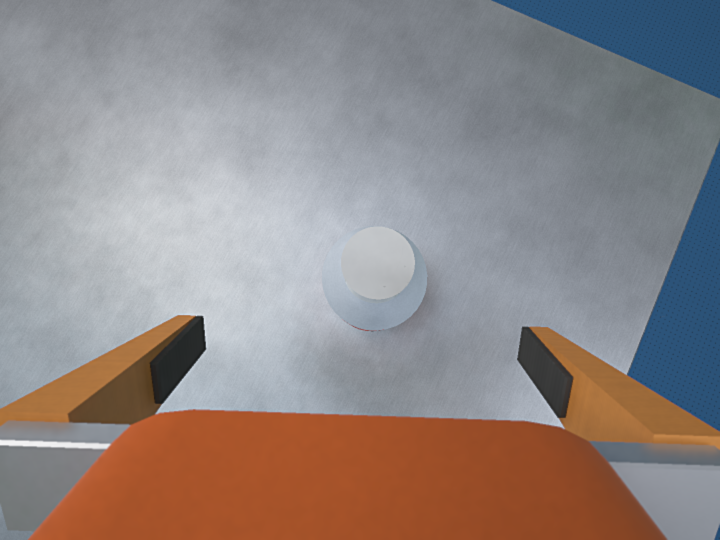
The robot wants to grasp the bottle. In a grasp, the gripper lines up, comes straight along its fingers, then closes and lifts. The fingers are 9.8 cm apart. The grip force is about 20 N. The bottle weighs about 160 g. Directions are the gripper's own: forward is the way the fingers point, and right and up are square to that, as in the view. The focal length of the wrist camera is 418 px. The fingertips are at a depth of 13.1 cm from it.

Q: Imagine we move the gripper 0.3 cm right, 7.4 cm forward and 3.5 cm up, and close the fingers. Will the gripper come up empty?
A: Yes.

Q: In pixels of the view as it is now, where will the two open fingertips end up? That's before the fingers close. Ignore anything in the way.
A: (266, 194) and (480, 201)

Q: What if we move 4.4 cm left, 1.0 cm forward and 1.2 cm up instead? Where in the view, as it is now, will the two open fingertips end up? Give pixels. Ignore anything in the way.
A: (81, 282) and (378, 291)

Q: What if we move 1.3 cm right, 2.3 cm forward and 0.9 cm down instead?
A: (264, 329) and (529, 337)
